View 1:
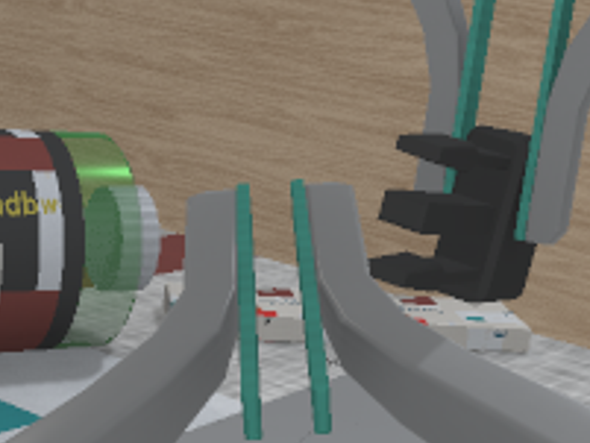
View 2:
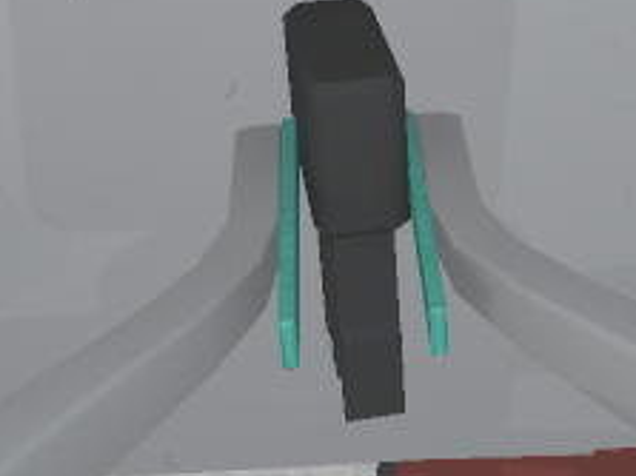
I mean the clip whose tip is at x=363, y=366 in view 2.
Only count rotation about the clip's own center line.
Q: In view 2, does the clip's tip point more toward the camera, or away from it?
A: away
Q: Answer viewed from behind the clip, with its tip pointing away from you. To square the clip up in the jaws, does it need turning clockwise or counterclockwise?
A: clockwise
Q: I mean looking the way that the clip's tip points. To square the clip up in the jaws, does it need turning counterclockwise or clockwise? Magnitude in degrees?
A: clockwise, 6°
